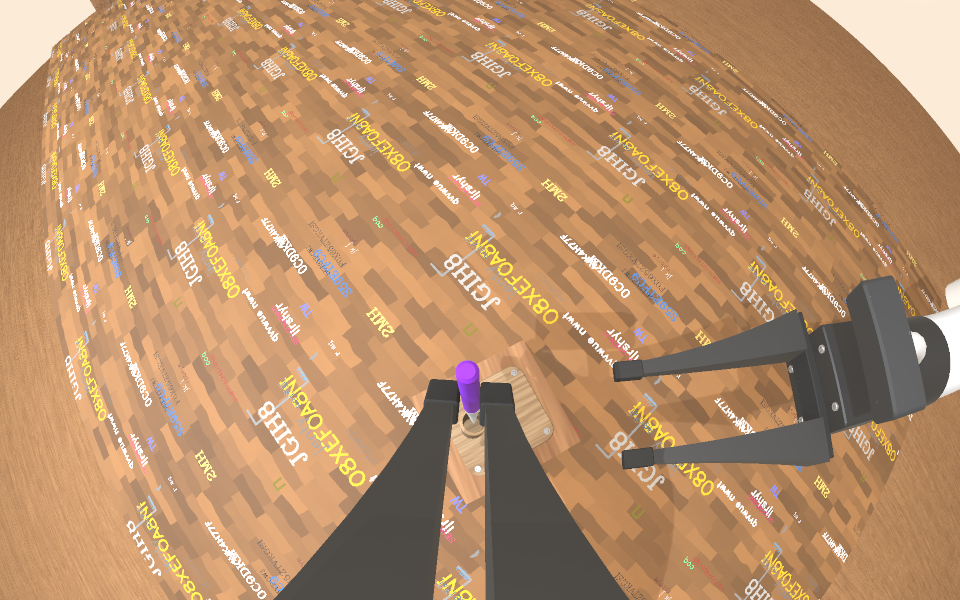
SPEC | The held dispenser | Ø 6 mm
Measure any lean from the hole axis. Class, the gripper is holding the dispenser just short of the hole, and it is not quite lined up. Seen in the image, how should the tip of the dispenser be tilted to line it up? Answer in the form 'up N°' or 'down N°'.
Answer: up 3°
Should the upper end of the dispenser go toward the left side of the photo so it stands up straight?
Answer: No
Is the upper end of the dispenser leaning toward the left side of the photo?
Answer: Yes
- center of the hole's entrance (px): [473, 421]
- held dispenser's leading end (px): [474, 422]
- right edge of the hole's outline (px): [485, 421]
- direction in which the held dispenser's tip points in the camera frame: [0.00, 0.40, 0.92]
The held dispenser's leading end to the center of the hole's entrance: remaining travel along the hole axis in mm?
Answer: Hard to tell when looking along the axis: roughly 0 to 15 mm. A side view would settle it.
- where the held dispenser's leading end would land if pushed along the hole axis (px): [473, 422]
